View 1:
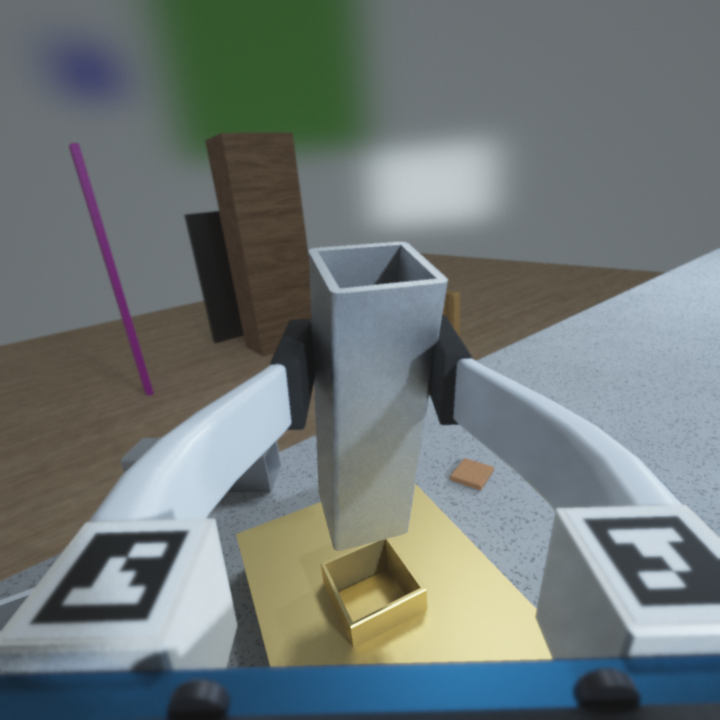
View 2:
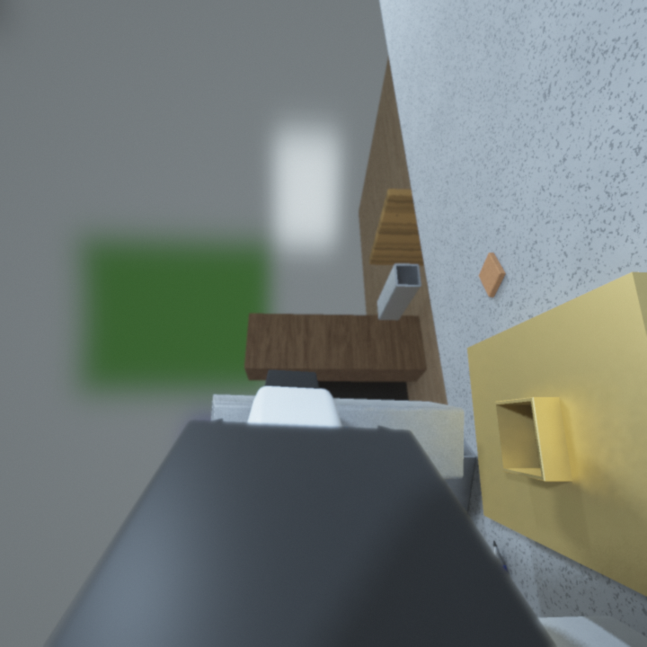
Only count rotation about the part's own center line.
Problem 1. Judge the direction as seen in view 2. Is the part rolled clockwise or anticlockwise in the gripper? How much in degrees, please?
16° anticlockwise
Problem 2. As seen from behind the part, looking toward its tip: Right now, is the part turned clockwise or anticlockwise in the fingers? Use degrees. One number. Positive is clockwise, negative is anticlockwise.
-16
